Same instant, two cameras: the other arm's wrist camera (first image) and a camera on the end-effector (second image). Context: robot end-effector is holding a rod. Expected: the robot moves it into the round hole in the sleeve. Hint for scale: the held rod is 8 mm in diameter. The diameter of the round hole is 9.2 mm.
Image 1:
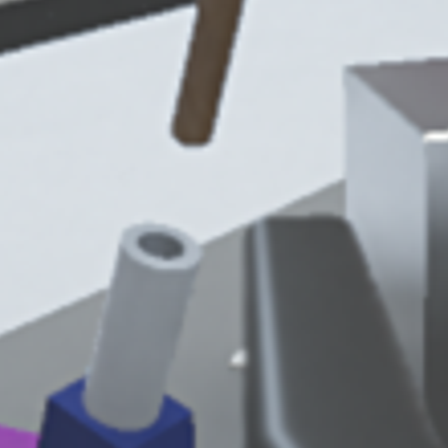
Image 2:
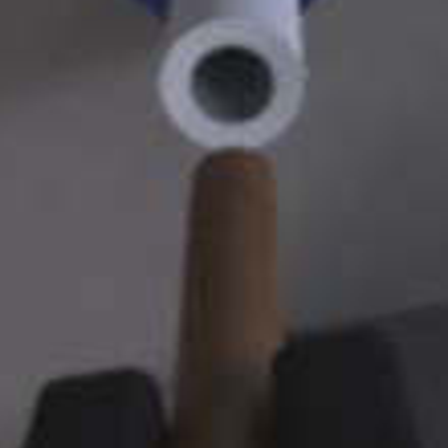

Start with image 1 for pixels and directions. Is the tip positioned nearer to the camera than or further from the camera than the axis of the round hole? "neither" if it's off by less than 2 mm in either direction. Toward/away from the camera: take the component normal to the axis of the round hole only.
neither

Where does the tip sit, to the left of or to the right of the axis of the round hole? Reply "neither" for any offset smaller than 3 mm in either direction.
neither

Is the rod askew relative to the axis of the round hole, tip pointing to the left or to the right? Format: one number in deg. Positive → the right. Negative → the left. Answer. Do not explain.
1

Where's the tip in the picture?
[189, 141]

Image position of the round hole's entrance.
[161, 245]

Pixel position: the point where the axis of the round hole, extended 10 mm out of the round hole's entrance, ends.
[172, 199]

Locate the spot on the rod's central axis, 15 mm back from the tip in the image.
[207, 64]

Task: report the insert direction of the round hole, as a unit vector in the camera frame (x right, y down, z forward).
[-0.21, 0.89, 0.40]

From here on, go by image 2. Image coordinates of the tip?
[233, 180]

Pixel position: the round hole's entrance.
[232, 85]

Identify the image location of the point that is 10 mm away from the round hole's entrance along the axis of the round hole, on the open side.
[231, 124]

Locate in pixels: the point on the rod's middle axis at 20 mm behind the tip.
[230, 284]

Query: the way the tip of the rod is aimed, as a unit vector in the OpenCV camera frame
[0.01, -0.29, 0.96]

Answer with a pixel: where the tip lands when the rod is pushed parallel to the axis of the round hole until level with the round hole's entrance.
[235, 89]

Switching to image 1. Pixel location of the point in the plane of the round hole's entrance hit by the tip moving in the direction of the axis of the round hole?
[163, 244]

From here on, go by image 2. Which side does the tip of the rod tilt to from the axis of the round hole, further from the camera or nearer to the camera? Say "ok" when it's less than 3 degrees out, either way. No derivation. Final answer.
ok

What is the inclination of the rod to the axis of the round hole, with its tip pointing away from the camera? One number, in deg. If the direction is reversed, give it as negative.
1

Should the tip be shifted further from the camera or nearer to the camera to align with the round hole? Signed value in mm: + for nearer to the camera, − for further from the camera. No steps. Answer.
0
